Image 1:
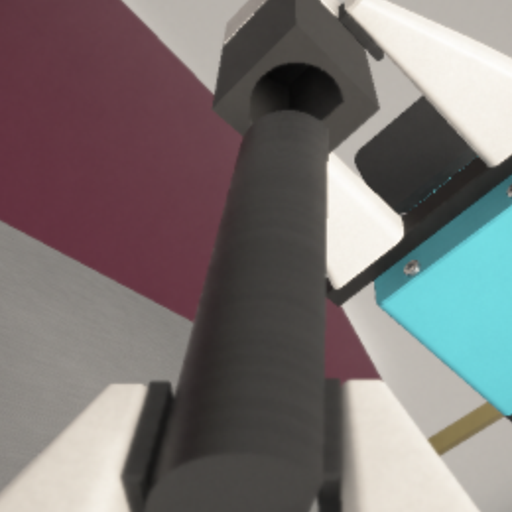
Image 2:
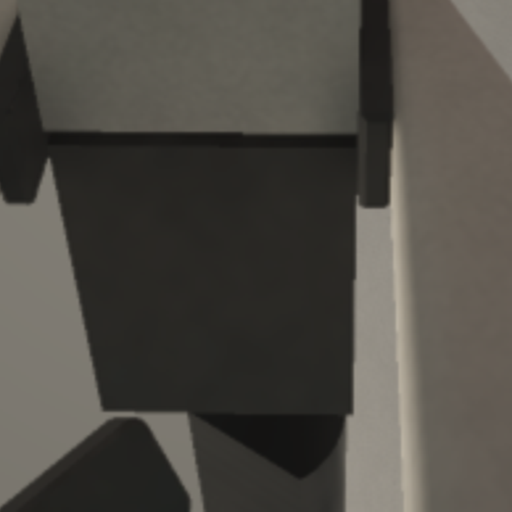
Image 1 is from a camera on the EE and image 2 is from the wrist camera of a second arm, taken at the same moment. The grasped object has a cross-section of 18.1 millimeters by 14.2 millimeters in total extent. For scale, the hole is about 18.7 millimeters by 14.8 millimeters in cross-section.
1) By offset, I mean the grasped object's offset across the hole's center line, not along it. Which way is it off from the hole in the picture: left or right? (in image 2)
Right
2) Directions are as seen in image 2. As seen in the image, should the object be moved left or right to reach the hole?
Left
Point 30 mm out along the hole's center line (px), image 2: (251, 462)
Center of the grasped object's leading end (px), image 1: (289, 158)
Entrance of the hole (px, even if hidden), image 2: (239, 302)
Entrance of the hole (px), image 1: (296, 109)
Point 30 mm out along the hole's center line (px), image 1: (299, 184)
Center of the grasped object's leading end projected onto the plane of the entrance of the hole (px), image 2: (261, 303)
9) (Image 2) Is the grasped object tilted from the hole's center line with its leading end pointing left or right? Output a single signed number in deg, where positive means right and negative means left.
0
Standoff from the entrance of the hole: 17.7 mm
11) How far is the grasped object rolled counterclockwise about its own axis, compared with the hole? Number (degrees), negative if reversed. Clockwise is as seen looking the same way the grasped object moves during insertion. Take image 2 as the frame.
29
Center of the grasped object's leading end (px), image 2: (267, 403)
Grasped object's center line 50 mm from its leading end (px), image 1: (269, 321)
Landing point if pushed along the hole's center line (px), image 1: (288, 117)
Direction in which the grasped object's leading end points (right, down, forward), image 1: [0.02, -0.56, 0.83]
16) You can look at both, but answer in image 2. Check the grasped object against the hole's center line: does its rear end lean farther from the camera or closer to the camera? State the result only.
Farther
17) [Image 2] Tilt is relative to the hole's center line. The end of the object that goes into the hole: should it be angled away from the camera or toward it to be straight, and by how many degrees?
Away from the camera, 5°
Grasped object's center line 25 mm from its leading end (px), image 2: (274, 500)
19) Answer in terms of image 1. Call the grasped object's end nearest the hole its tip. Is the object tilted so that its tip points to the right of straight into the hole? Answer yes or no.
yes
